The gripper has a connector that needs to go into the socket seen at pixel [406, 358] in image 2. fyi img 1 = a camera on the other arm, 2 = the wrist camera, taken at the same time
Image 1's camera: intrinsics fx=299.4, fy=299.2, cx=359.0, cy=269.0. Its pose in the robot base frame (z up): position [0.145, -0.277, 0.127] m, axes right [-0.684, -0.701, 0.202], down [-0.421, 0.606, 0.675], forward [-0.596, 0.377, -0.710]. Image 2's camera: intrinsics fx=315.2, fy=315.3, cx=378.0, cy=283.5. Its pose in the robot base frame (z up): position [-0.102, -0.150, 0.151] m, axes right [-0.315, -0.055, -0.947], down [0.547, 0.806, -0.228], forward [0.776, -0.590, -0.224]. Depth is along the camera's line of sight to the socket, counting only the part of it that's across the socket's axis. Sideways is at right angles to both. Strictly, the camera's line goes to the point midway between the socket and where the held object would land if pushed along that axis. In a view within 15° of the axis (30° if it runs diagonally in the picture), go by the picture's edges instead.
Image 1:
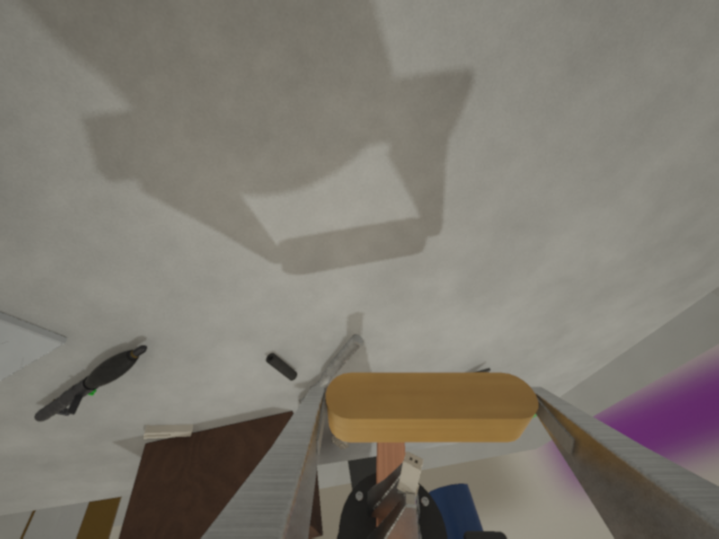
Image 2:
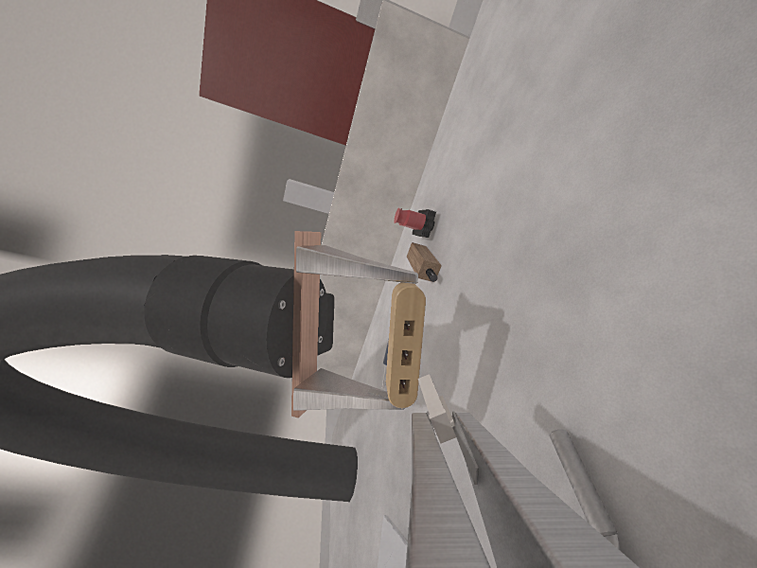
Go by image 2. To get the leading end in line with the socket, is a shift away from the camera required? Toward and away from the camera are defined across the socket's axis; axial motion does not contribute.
Yes
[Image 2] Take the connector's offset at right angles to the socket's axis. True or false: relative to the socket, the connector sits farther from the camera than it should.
False
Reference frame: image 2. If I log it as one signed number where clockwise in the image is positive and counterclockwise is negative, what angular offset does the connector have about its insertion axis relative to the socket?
-27°
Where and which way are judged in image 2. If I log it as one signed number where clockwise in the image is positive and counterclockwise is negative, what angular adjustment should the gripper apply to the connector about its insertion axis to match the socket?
27°
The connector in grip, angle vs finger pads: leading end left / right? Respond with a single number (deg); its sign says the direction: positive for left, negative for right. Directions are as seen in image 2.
0
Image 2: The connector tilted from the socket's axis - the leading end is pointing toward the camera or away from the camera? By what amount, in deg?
Away, 1 degree
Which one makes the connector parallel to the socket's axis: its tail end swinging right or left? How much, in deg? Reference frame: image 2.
Right, 2 degrees
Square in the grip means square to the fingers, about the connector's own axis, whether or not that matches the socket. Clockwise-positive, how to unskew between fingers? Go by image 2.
+24°
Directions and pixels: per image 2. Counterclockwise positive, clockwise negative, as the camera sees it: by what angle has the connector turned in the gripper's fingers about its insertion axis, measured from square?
24°
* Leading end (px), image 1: [413, 460]
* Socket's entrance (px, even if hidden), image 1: [411, 418]
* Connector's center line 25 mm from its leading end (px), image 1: [408, 484]
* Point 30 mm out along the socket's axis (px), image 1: [403, 455]
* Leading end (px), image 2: [427, 384]
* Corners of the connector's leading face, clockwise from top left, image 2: [417, 378], [429, 373], [436, 390], [424, 395]
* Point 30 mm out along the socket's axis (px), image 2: [416, 385]
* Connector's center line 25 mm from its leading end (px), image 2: [440, 420]
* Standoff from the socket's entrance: 0.0399 m
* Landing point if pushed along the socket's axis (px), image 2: [411, 348]
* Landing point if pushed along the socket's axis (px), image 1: [425, 412]
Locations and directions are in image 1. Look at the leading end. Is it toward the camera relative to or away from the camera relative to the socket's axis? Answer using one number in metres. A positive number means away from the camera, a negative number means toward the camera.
0.0038
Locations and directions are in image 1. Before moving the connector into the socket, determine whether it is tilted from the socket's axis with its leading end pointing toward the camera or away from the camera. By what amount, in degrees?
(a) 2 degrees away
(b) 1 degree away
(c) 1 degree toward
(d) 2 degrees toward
a
